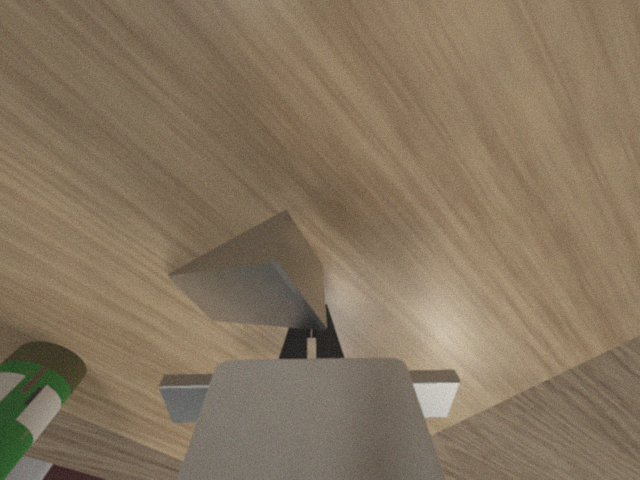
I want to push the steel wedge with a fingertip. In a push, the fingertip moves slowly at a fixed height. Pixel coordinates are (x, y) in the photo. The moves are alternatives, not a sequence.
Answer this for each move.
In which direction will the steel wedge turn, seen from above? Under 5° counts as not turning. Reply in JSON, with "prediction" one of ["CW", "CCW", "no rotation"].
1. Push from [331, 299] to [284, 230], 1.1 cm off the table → {"prediction": "CCW"}
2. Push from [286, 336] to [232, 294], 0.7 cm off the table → {"prediction": "CW"}
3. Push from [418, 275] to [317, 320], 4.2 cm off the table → {"prediction": "CW"}
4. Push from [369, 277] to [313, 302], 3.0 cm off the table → {"prediction": "CW"}
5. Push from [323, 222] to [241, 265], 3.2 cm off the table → {"prediction": "CCW"}
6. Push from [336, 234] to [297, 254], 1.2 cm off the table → {"prediction": "no rotation"}
